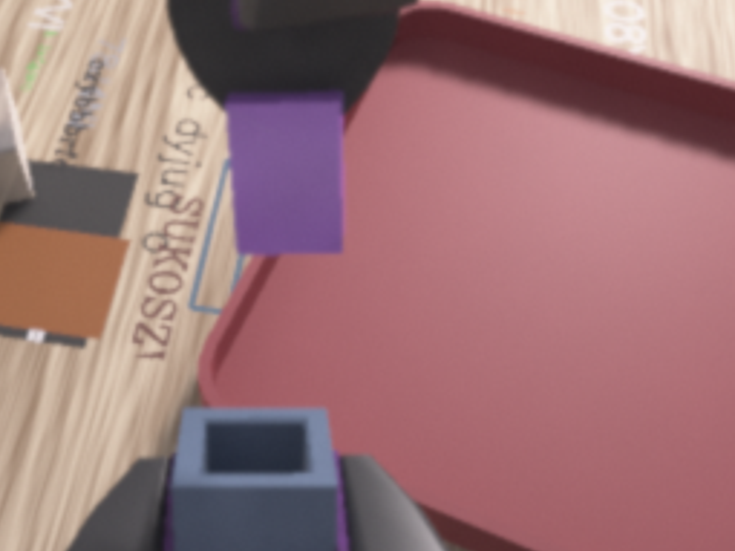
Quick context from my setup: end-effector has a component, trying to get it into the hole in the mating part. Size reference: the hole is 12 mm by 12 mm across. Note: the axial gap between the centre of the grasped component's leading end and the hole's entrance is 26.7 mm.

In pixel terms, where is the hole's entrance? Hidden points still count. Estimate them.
(254, 444)
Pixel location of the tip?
(292, 231)
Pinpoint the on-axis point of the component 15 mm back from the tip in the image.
(286, 92)
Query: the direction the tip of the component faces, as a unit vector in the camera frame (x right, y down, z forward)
[0.06, 0.89, 0.45]
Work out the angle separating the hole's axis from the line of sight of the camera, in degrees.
60°
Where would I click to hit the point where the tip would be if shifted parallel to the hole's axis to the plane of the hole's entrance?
(291, 460)
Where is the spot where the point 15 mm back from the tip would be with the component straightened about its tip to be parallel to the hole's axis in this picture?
(293, 87)
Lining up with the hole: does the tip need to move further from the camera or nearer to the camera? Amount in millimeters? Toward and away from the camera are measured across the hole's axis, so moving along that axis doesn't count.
Further, 3 mm
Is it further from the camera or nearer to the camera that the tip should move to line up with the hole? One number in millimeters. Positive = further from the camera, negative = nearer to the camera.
3
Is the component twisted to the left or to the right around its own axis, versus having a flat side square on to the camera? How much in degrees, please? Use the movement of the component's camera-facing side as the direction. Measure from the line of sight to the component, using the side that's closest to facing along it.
Left, 4°
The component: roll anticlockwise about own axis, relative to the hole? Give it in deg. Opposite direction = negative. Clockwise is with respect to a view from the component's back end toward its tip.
-6
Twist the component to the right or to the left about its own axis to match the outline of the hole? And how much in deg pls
Right, 6°
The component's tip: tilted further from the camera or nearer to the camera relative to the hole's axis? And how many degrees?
Further, 9°
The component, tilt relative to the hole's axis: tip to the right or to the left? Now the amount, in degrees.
Right, 3°
